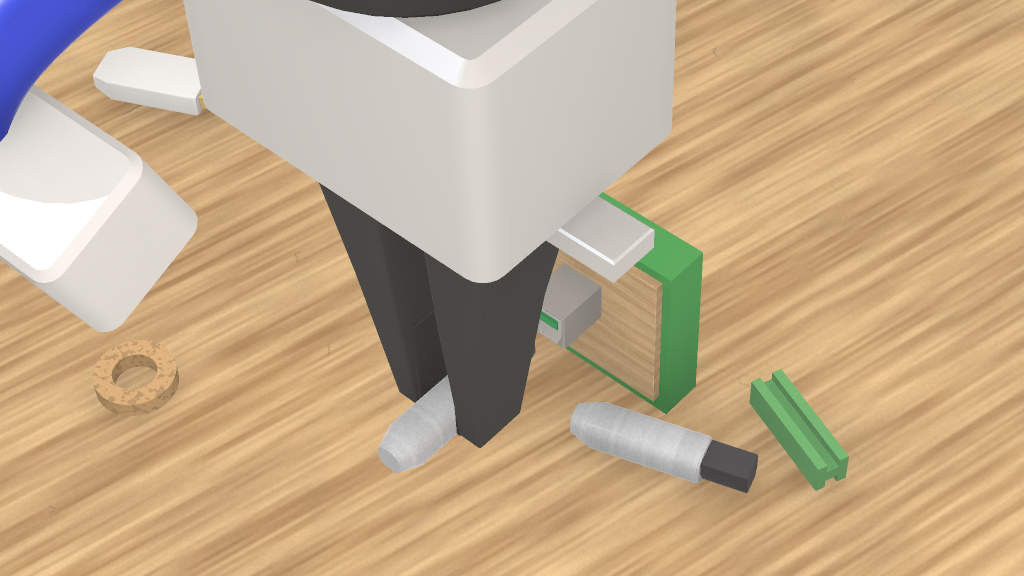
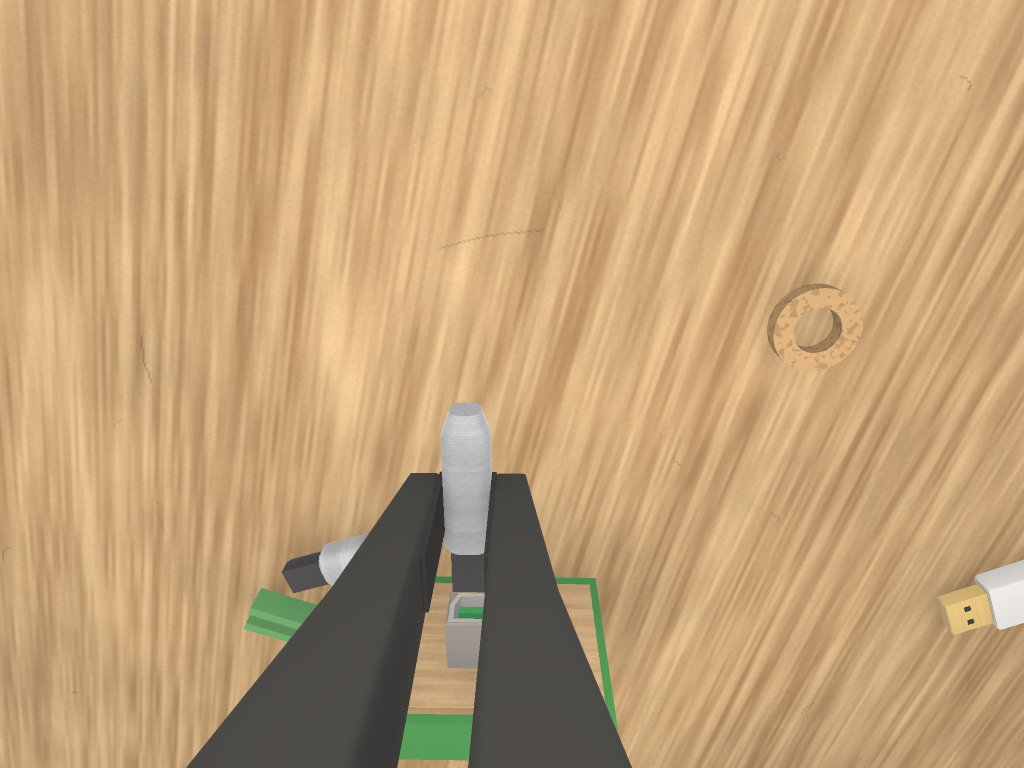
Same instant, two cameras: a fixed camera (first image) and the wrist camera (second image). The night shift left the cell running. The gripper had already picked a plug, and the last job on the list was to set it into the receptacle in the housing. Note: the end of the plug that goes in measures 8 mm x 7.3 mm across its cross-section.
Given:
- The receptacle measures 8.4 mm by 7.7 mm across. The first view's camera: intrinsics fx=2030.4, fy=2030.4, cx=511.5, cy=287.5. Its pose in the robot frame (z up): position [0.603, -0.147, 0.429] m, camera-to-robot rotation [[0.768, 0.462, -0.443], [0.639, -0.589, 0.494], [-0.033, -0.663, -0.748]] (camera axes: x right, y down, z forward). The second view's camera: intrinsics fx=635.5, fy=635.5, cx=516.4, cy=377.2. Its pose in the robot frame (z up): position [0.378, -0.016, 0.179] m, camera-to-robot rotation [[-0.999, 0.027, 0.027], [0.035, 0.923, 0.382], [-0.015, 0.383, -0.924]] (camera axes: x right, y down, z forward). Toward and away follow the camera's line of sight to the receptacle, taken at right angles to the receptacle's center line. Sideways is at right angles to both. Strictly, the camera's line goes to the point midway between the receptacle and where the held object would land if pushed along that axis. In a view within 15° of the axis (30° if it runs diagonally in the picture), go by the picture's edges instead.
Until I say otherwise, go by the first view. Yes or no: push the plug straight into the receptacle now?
Yes. It's lined up and straight, so guide it straight in.
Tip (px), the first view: (523, 341)
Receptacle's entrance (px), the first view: (545, 323)
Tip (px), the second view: (470, 582)
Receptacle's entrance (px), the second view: (471, 607)
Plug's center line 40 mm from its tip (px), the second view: (466, 436)
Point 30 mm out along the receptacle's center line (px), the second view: (468, 504)
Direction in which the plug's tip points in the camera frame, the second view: [0.00, 0.92, 0.38]
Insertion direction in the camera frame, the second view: [0.00, 0.92, 0.38]
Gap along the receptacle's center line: 0.79 cm
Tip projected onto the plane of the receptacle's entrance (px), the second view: (471, 607)
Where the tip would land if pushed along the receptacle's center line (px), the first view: (545, 322)
